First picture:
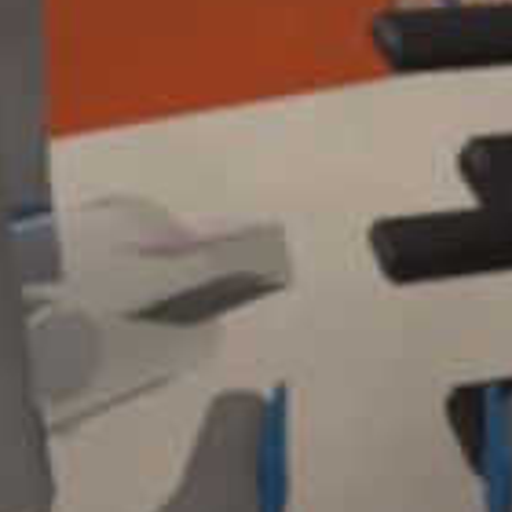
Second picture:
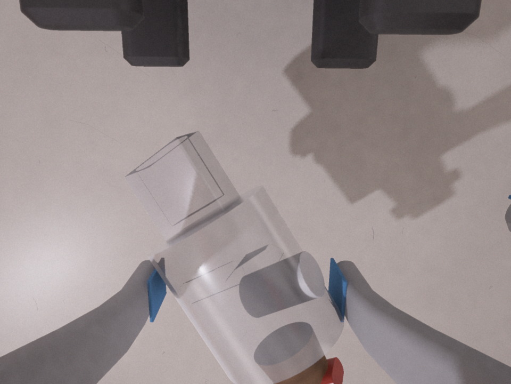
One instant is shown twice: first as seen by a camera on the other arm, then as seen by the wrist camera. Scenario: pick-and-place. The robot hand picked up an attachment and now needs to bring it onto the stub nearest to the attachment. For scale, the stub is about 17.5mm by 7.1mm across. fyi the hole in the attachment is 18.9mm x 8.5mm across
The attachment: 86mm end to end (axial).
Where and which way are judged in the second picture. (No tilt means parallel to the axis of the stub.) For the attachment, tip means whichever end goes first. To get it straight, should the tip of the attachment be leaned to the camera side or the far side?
Lean it 16° to the camera side.
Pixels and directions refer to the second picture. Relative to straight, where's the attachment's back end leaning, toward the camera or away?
It's leaning toward the camera.
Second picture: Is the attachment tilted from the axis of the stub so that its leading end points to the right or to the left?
left
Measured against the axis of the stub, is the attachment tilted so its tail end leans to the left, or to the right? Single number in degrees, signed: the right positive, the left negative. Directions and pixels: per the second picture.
+29
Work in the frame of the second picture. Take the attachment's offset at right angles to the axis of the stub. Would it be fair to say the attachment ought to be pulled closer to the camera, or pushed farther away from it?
pushed
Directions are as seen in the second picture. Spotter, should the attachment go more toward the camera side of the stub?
No
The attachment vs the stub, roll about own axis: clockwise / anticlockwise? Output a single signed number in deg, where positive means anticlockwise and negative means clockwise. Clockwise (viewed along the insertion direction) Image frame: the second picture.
+23
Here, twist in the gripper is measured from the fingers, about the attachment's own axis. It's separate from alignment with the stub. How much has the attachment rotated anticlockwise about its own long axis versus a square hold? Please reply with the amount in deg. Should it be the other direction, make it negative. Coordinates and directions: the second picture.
+25
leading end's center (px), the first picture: (249, 250)
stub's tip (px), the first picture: (376, 252)
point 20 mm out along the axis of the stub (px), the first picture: (268, 265)
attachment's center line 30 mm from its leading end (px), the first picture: (100, 303)
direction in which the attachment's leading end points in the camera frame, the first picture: [0.67, -0.23, 0.70]
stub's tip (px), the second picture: (157, 65)
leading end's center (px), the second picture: (161, 153)
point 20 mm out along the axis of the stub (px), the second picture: (161, 140)
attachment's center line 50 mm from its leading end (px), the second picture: (256, 302)
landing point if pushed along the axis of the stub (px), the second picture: (156, 63)
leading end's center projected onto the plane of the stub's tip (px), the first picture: (378, 235)
